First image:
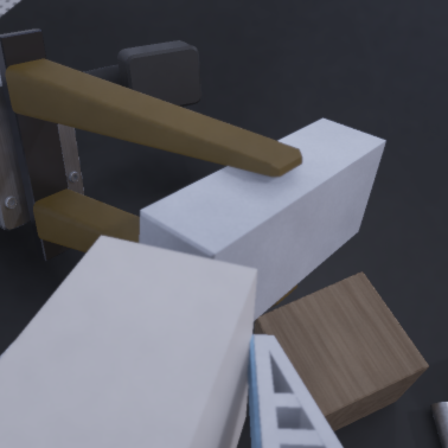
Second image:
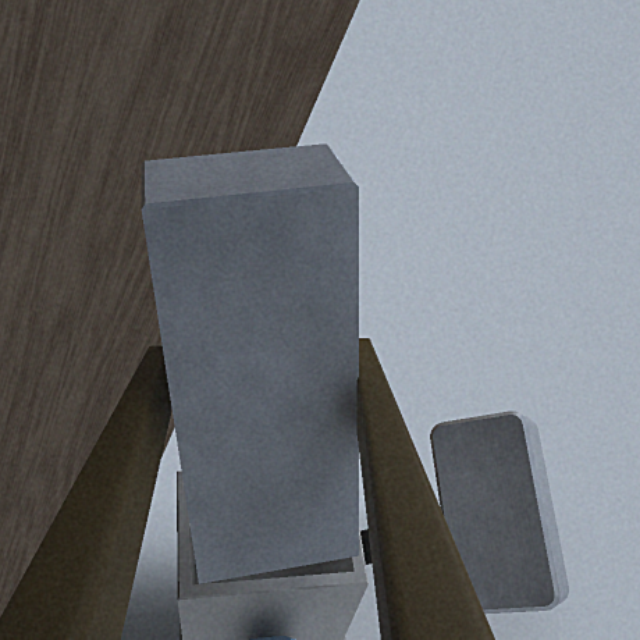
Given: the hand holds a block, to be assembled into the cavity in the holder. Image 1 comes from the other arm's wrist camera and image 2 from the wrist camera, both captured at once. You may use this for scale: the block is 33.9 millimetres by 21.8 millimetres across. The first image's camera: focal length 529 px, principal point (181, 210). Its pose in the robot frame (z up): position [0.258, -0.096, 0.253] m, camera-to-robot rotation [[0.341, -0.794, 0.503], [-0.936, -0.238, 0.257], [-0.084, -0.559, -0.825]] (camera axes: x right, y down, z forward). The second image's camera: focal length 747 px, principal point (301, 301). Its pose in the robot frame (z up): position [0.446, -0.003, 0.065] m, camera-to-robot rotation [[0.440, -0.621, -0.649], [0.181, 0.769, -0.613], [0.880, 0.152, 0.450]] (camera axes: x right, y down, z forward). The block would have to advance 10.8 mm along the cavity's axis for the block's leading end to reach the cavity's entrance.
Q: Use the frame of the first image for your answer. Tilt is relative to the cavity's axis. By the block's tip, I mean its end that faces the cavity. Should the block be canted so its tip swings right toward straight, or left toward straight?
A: Right
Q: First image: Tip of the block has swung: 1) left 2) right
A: 1
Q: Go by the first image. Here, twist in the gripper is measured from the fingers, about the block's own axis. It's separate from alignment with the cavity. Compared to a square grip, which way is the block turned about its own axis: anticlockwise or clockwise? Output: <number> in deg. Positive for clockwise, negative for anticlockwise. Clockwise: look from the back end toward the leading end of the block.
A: -10.1
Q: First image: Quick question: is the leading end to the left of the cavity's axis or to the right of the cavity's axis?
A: left
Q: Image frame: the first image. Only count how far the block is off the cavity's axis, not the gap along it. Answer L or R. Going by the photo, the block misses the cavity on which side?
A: L
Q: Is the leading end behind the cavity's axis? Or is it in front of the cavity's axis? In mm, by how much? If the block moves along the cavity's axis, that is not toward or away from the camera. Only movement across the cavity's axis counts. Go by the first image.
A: behind, 2.7 mm
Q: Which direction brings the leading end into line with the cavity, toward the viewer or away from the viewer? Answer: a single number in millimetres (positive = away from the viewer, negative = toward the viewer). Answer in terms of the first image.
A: -2.7
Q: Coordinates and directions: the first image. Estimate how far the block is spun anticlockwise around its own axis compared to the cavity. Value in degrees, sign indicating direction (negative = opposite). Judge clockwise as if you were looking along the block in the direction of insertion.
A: 3.7
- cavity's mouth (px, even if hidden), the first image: (179, 330)
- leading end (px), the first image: (169, 291)
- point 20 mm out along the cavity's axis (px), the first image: (208, 271)
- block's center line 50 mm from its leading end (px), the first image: (286, 212)
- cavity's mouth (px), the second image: (269, 524)
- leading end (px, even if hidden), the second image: (272, 533)
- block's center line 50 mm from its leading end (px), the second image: (257, 343)
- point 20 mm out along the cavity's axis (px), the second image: (273, 487)
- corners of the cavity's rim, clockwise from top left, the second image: (188, 480), (338, 471), (354, 571), (190, 585)
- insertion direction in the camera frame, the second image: [-0.09, 0.63, 0.77]
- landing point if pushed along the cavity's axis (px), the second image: (269, 551)
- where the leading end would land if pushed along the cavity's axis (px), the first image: (150, 324)
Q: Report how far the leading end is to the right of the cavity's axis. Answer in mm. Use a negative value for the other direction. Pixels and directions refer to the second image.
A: 1.0
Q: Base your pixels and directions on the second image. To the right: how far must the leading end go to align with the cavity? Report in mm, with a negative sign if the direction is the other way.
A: -1.0
